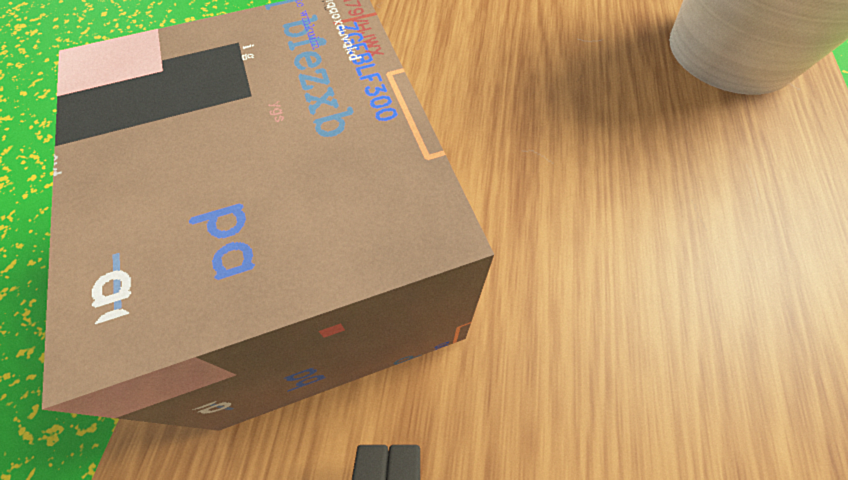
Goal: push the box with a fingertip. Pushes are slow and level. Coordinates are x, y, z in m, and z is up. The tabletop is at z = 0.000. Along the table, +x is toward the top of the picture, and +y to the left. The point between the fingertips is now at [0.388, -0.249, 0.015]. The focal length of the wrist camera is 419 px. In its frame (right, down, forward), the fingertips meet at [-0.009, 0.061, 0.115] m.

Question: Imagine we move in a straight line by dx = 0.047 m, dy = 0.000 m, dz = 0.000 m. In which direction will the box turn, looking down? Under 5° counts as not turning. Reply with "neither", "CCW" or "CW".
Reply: CCW
